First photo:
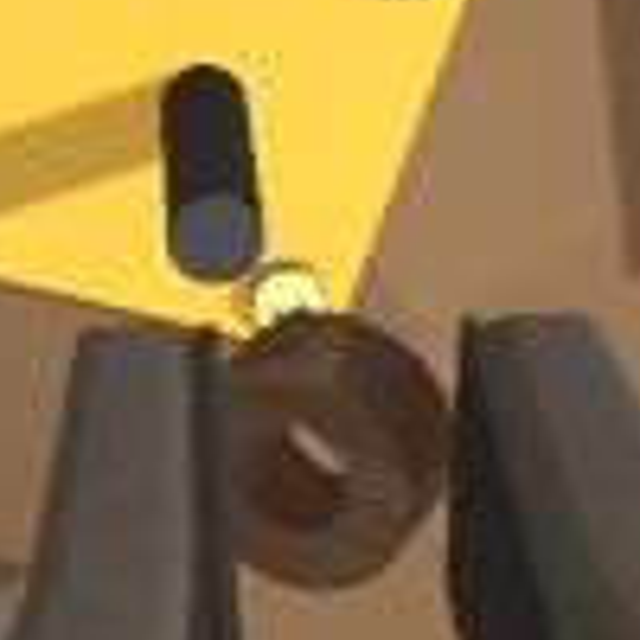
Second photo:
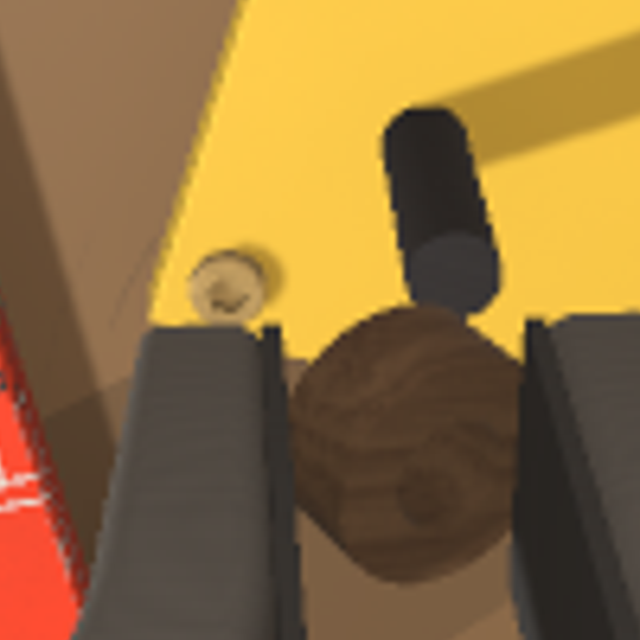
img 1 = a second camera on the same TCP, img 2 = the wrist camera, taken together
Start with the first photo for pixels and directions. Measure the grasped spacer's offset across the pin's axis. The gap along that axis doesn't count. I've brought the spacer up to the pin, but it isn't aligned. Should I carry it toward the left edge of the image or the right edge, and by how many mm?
The left edge, 6.6 mm
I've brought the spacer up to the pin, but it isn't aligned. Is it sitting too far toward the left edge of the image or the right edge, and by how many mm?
The right edge, 6.6 mm
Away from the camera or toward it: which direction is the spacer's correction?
Toward the camera.
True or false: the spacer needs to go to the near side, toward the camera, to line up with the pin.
True
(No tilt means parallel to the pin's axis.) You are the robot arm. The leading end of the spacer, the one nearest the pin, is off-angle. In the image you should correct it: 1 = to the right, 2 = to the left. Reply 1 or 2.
2
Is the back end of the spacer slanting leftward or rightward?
It slants leftward.
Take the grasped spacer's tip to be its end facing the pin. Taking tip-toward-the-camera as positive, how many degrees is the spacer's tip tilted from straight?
-7 degrees
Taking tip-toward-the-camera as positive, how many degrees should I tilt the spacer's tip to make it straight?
7 degrees
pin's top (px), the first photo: (216, 240)
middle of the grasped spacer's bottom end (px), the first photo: (341, 421)
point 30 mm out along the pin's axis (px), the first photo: (239, 480)
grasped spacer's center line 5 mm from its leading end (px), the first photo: (308, 459)
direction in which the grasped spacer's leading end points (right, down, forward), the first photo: [0.49, -0.45, 0.75]
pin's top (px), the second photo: (454, 277)
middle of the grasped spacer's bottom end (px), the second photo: (380, 413)
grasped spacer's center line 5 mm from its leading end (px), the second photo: (425, 452)
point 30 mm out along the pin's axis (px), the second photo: (506, 513)
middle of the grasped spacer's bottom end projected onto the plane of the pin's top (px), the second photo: (358, 258)
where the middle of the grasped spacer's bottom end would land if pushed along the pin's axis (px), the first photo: (313, 260)
